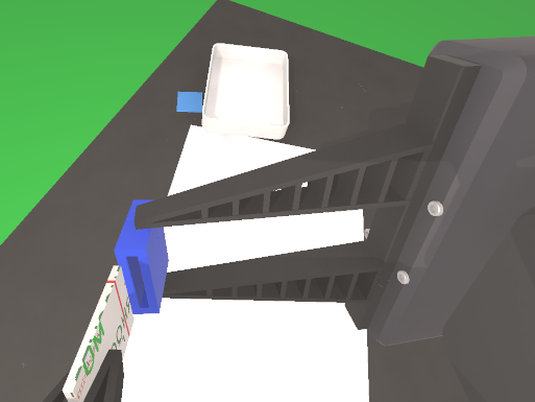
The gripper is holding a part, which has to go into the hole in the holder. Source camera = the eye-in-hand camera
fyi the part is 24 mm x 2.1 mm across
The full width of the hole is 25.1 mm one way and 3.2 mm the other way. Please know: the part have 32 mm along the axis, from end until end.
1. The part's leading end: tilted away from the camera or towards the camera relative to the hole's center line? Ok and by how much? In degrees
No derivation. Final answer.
2 degrees away
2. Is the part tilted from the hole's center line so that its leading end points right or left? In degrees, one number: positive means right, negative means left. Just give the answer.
2
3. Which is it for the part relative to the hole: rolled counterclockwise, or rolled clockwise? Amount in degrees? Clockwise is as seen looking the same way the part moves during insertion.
0 degrees
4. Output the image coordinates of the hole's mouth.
(138, 284)
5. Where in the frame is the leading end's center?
(124, 293)
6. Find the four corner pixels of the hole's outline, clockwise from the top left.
(126, 257), (137, 257), (149, 308), (139, 308)
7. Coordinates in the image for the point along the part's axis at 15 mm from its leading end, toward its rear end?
(108, 342)
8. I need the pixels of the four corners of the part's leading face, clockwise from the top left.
(113, 265), (121, 265), (134, 319), (127, 319)
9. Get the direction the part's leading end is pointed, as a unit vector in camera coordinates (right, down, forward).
[0.00, -0.51, 0.86]
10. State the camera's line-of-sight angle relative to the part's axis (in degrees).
53
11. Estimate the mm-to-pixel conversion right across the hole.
3.2
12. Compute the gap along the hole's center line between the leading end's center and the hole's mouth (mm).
4.7
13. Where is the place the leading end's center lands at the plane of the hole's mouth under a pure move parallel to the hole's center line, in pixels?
(128, 280)
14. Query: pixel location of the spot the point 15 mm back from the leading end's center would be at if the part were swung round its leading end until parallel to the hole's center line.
(109, 343)
